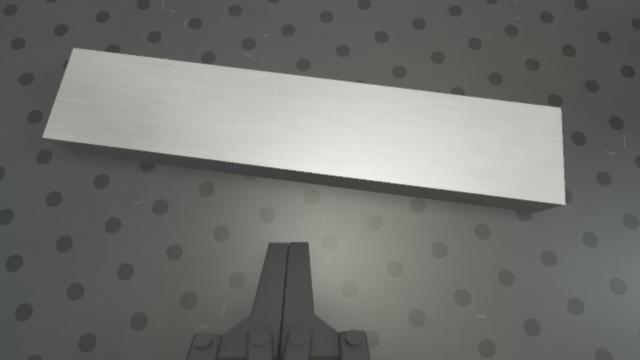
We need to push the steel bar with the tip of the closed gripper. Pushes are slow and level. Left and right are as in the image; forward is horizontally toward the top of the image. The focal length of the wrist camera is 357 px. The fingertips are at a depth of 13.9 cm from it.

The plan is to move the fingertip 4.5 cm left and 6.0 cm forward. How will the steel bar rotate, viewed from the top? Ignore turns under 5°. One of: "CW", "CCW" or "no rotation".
CW

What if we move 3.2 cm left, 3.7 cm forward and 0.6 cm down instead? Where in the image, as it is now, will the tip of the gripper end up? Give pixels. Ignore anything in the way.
[216, 167]

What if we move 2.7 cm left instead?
[220, 255]
